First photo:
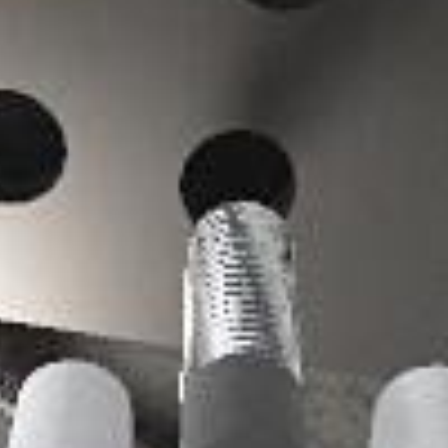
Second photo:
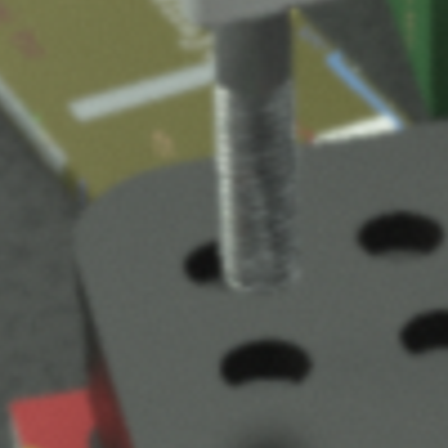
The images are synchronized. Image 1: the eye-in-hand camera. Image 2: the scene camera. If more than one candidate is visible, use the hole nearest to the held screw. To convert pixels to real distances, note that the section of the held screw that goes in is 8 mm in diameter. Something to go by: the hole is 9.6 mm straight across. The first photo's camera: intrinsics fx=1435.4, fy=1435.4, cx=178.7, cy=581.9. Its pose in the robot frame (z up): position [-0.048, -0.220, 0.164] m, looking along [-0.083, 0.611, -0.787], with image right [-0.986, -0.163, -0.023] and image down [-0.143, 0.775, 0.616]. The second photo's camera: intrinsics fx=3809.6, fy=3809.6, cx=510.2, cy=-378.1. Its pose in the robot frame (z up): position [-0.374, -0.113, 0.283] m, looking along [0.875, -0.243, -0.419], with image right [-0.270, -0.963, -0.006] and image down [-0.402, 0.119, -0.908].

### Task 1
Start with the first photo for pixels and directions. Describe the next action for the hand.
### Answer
It's lined up and straight, so push it straight in.
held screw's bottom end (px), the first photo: (240, 247)
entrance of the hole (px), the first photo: (238, 187)
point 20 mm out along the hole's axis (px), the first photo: (240, 300)
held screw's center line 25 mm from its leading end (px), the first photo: (244, 422)
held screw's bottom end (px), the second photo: (262, 273)
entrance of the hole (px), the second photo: (265, 366)
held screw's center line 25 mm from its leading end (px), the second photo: (253, 59)
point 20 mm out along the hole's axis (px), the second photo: (259, 200)
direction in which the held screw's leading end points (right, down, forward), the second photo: [0.01, 0.91, 0.42]
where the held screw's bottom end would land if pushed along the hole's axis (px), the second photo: (266, 366)
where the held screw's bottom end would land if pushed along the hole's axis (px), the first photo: (238, 187)
